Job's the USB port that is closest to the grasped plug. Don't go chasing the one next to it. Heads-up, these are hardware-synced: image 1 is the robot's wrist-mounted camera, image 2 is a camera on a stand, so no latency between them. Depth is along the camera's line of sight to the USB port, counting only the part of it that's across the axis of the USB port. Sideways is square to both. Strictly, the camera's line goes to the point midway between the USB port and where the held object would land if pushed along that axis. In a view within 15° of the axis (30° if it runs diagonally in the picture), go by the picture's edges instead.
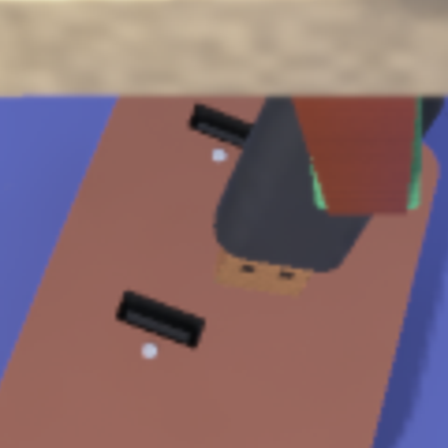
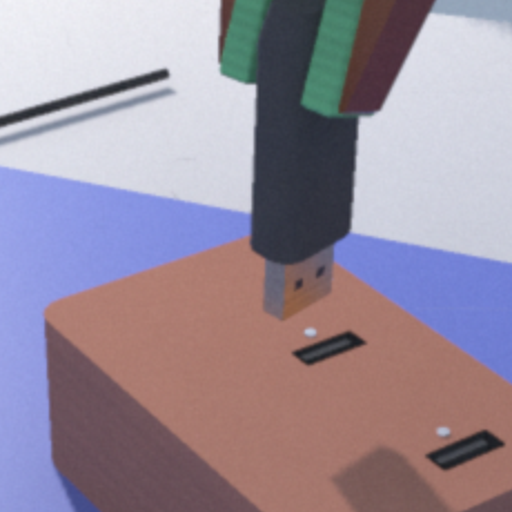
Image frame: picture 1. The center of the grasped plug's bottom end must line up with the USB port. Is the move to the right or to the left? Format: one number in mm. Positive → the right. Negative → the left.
-9.4

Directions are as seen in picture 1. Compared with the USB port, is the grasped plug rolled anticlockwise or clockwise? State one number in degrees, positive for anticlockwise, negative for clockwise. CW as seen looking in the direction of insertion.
13

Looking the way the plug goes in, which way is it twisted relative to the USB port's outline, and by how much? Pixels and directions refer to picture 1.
Counterclockwise, 13°

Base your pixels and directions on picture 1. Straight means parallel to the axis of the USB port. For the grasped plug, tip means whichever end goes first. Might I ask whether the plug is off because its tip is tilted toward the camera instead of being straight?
Yes

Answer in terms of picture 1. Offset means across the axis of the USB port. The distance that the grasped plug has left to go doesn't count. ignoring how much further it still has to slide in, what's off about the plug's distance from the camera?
it's too far

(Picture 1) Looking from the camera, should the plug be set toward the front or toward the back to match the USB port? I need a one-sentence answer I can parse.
It should be set toward the front.
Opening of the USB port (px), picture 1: (160, 319)
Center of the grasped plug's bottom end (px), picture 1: (257, 276)
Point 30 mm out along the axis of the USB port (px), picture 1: (202, 226)
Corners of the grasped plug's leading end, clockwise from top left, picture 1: (215, 255), (299, 269), (298, 297), (213, 284)
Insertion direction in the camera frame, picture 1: [-0.34, 0.50, 0.80]
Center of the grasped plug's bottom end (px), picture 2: (297, 302)
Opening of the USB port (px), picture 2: (329, 347)
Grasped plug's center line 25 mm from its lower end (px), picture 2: (304, 167)
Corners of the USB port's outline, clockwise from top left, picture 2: (289, 352), (349, 329), (368, 343), (307, 366)
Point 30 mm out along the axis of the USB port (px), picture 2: (333, 190)
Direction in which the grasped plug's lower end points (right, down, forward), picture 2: [-0.03, 0.85, 0.52]
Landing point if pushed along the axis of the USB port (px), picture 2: (295, 378)
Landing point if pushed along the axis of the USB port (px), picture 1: (233, 318)

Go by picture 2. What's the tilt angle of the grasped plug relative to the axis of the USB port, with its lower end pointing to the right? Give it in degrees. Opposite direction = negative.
-2
